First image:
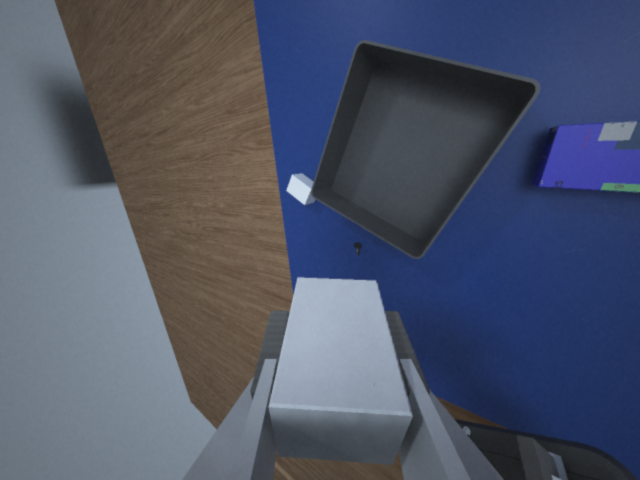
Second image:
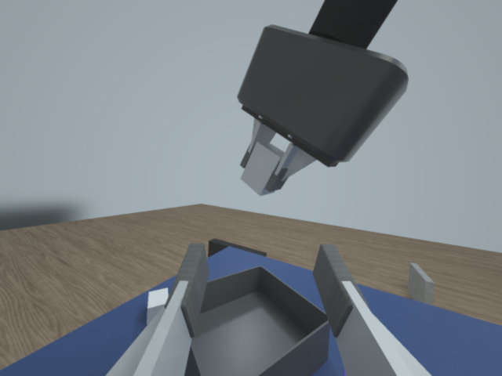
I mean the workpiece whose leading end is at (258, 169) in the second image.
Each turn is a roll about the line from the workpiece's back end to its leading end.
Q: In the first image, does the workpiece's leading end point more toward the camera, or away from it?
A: Away
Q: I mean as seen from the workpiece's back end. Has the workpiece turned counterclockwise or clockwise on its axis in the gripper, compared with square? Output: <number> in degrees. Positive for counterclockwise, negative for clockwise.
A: -3
